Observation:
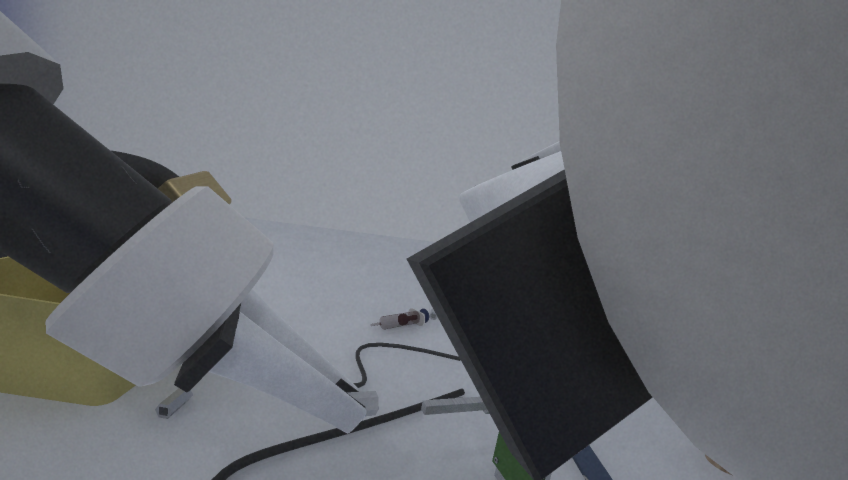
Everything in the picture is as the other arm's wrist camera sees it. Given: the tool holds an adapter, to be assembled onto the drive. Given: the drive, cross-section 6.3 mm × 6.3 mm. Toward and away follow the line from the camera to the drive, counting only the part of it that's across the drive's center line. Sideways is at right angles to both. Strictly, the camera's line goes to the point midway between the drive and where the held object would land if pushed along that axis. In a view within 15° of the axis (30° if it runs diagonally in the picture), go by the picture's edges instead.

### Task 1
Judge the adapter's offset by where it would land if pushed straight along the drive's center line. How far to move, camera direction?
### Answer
3.5 mm away from the camera.

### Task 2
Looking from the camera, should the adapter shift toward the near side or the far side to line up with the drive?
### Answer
Far side

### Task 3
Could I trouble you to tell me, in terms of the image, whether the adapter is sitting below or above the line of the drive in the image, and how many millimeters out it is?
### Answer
Above, 4.6 mm
